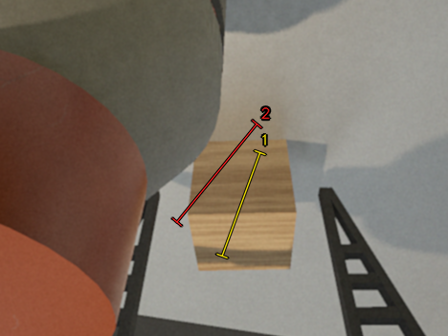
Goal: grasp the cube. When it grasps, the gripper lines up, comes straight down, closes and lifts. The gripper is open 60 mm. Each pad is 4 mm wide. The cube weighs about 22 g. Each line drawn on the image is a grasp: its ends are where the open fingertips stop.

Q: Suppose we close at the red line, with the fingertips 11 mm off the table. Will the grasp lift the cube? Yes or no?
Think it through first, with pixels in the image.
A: Open fingertips: [176, 222] and [256, 124]
Way in: clear.
The fingers overlap it by 22 mm from their tips.
They meet a corner or a slope.
That's too steep for friction to hold.
Answer: No
